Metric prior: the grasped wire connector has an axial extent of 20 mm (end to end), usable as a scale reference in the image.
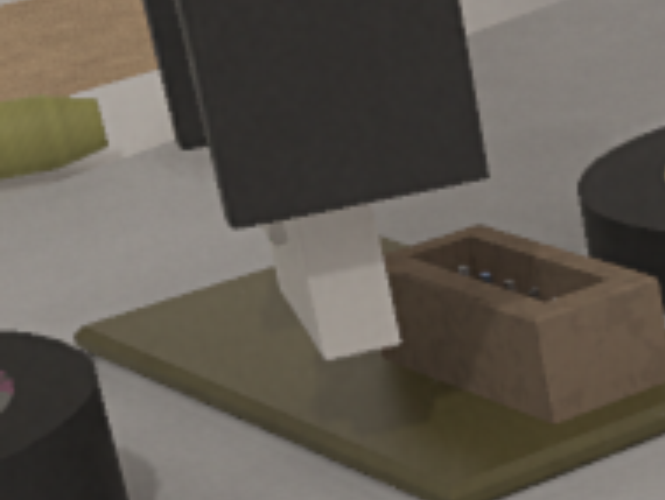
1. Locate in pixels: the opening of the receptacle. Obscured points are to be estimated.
[506, 267]
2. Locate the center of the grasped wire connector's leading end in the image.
[338, 317]
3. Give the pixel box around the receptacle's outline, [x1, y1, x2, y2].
[406, 235, 610, 302]
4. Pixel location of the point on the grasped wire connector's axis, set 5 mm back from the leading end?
[327, 267]
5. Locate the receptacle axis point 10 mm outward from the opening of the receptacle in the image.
[488, 168]
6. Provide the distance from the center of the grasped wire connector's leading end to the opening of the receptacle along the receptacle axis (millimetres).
0 mm
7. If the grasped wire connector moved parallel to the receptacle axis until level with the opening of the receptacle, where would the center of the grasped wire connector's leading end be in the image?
[339, 322]
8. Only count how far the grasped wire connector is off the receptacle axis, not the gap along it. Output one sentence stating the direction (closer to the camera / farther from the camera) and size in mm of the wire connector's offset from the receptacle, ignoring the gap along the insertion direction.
The wire connector is 8 mm closer to the camera.
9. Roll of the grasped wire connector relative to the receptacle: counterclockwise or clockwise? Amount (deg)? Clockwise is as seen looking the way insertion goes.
clockwise, 19.1°
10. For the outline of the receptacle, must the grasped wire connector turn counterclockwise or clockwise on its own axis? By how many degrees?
counterclockwise, 19.1°
